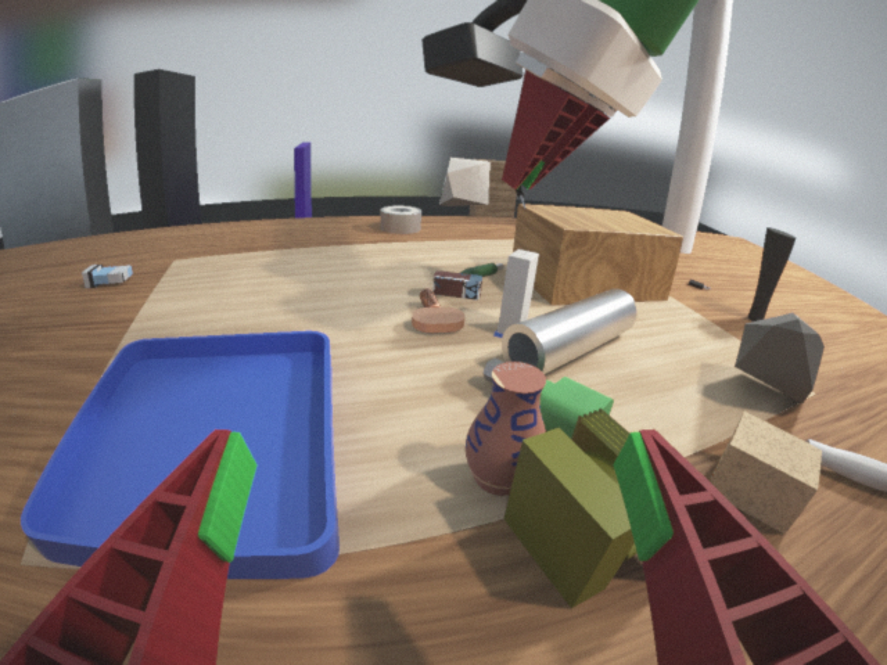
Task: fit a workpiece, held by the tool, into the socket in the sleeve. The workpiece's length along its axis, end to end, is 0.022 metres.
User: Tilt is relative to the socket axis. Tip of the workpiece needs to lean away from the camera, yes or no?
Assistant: Yes

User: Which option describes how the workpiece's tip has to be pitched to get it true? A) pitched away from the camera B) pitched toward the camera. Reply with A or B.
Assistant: A

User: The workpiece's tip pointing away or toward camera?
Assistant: toward

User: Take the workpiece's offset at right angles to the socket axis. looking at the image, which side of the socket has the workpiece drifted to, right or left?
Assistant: left

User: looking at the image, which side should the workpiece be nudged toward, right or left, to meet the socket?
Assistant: right

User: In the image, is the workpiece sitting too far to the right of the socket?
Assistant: No

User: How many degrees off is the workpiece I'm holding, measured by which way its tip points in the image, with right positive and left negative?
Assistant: 26°
